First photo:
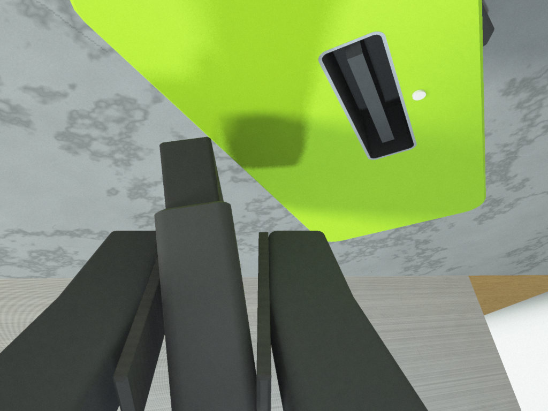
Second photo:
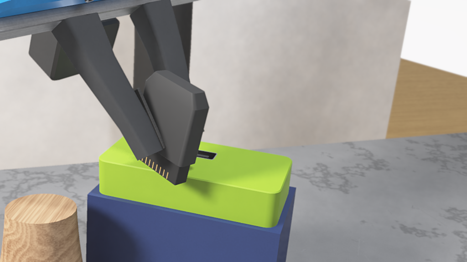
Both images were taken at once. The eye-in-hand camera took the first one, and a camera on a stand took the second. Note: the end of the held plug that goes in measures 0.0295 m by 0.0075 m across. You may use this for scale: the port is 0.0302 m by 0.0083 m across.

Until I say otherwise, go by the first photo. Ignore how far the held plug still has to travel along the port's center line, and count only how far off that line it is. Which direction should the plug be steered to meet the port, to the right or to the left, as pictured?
It should be steered to the right.
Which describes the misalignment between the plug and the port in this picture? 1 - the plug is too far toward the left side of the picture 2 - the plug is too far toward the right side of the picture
1
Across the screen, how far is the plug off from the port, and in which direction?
31.1 mm to the left
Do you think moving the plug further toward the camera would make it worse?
No
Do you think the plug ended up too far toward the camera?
No
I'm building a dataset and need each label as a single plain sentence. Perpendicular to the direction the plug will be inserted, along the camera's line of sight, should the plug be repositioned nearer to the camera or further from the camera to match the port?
It should be repositioned nearer to the camera.
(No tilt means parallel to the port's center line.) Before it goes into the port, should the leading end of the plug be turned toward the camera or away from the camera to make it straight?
away
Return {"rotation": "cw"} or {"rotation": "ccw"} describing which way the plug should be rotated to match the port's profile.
{"rotation": "ccw"}
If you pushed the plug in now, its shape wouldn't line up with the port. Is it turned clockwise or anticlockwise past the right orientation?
It's turned clockwise past it.
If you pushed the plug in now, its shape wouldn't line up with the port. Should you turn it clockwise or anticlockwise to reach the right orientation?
Turn it anticlockwise.
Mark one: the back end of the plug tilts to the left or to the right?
right
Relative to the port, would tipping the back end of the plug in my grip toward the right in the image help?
No
